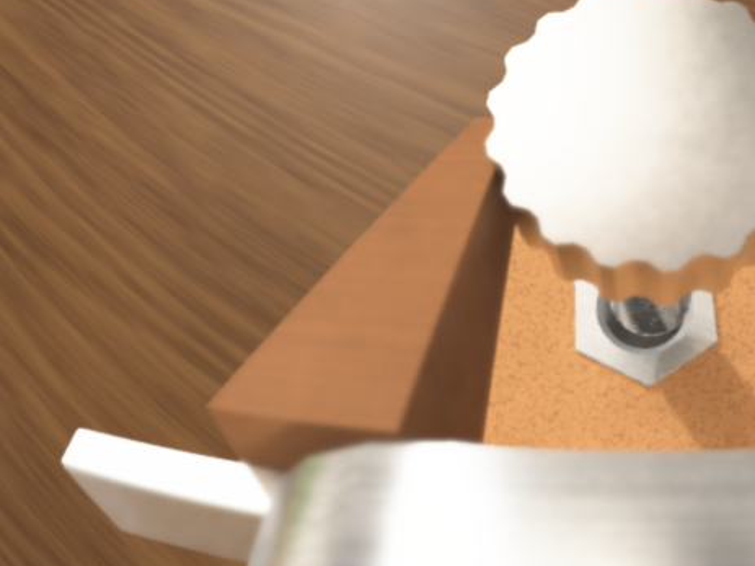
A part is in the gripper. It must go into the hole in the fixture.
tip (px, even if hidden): [650, 298]
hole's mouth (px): [644, 307]
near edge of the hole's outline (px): [645, 346]
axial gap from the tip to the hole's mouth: 12.7 mm
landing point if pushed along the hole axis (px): [650, 313]
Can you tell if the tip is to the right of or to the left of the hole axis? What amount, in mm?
right, 1.5 mm
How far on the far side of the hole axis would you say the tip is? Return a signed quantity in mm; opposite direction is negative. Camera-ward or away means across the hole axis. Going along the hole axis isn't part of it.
-1.7
